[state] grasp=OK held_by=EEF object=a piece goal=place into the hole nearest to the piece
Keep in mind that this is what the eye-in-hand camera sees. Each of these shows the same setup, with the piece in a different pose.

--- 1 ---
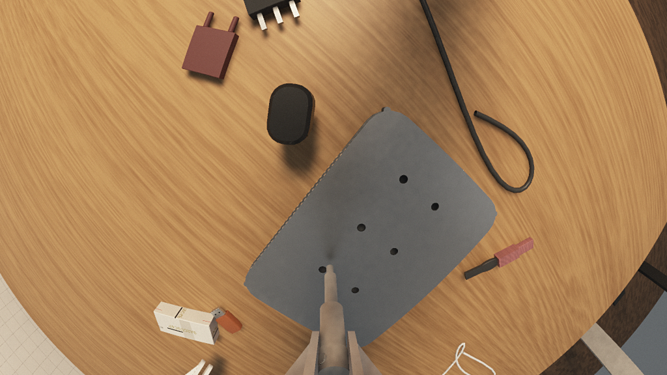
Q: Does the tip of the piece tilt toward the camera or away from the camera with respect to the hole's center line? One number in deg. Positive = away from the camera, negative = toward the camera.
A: -2
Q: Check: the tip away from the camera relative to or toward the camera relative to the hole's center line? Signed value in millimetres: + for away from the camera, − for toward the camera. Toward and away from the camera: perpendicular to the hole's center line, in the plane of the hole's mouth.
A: -7.3
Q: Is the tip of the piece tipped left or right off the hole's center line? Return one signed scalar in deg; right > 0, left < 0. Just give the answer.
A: -2
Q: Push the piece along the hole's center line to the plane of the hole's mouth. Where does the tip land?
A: (330, 262)

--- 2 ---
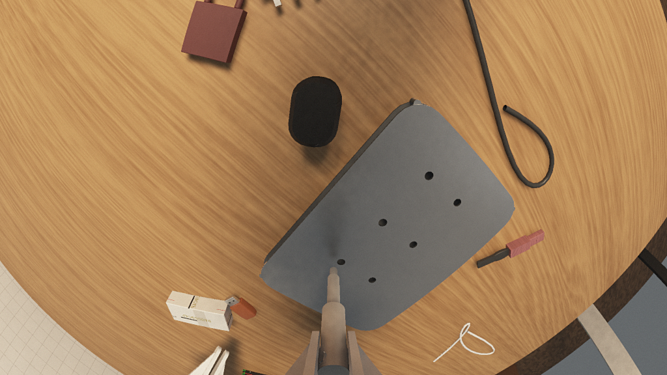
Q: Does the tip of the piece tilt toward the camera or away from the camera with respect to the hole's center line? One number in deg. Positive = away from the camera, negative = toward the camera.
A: 10
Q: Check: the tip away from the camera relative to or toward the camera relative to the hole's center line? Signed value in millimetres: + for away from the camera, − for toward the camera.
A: 0.1
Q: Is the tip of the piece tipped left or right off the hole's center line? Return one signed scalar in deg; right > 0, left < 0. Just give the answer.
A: 0
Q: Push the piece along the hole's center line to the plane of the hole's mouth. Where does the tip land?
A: (333, 262)

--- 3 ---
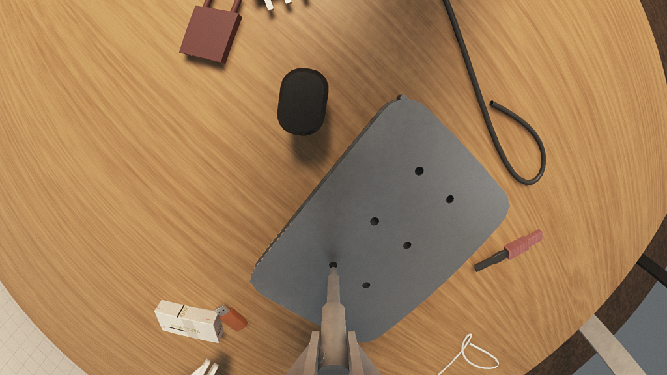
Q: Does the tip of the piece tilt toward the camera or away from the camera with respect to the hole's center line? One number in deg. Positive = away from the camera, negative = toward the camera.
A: 4
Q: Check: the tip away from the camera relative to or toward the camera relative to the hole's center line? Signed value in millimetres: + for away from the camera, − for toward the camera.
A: 3.1
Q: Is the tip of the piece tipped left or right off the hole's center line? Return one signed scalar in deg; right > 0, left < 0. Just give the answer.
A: 1
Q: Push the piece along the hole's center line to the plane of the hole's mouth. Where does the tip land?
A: (333, 268)
